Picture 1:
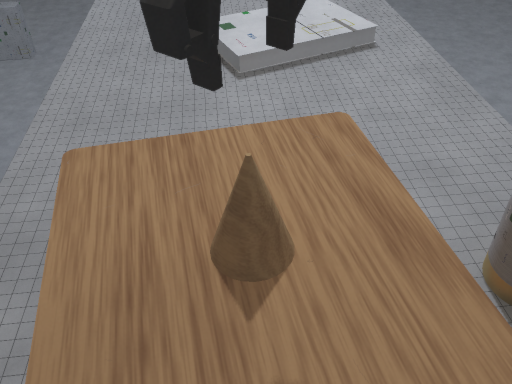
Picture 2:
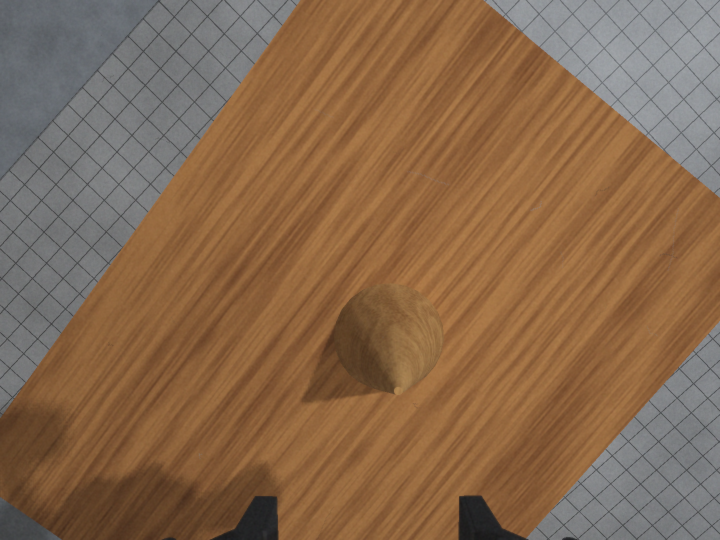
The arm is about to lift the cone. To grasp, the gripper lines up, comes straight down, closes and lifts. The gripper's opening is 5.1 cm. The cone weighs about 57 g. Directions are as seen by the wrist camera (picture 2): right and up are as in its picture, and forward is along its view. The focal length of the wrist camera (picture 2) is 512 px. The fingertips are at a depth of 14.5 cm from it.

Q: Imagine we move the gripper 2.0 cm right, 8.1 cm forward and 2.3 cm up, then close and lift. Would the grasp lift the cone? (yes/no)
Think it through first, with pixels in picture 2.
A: Open fingertips: (353, 378) and (469, 378)
Their height above the table: 7.0 cm
Way in: clear.
The fingers overlap it by 1.6 cm from their tips.
Width at the pads: 1.3 cm
Once gripped, the pads press on it about 20° from head-on.
Weight: about 57 g
Center of mass: (390, 348), 0.0 cm horizontally from the middle of where it's gripped
The pads can hold that.
Answer: yes
